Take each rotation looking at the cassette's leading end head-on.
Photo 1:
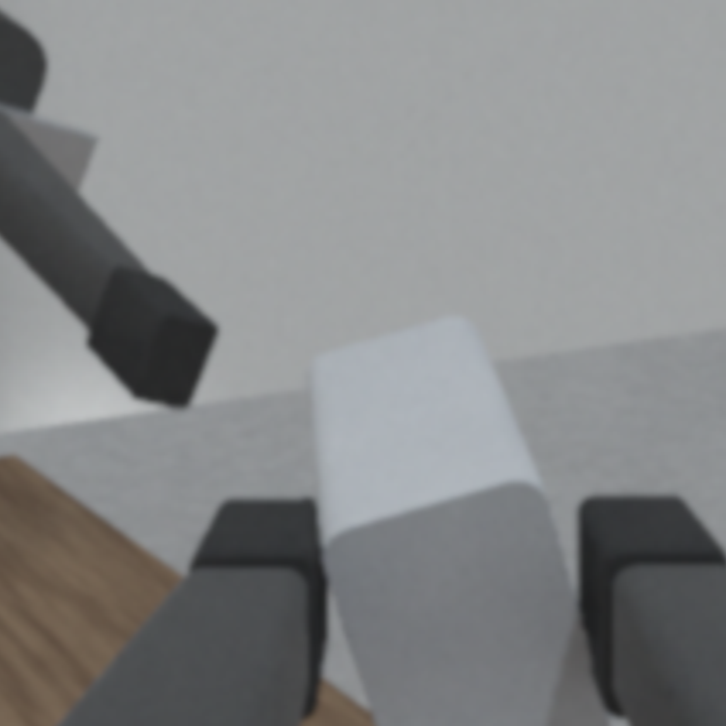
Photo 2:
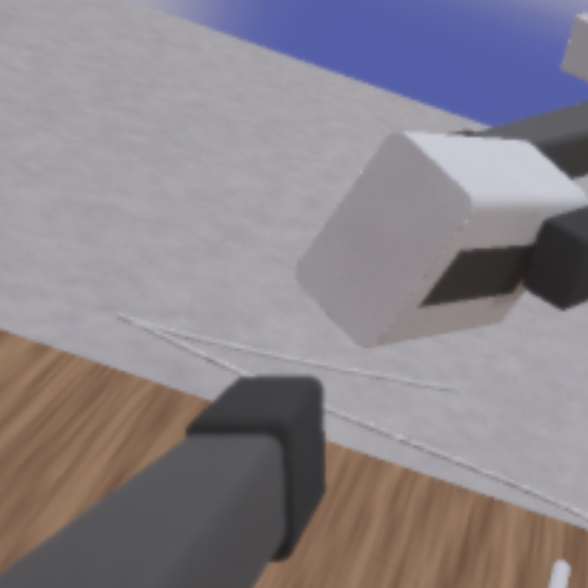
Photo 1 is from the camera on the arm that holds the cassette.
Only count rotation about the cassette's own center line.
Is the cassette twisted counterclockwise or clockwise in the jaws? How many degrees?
clockwise, 15°

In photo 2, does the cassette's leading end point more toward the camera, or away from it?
toward
